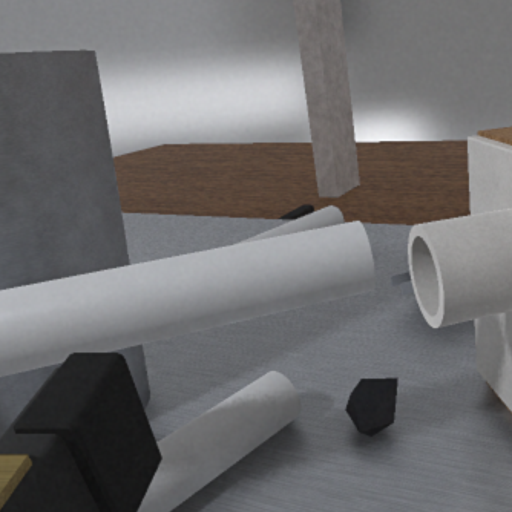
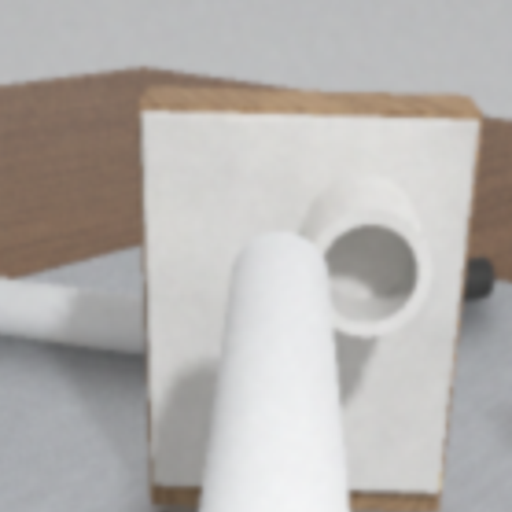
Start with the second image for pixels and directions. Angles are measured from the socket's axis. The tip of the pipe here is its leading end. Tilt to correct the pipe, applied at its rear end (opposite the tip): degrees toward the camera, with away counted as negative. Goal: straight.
2°

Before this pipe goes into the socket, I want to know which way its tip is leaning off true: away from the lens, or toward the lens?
Toward the lens

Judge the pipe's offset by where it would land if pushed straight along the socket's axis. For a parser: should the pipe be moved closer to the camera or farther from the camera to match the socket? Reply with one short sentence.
It should be moved farther from the camera.

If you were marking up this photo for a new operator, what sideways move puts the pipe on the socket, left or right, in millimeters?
Right, 19.0 mm
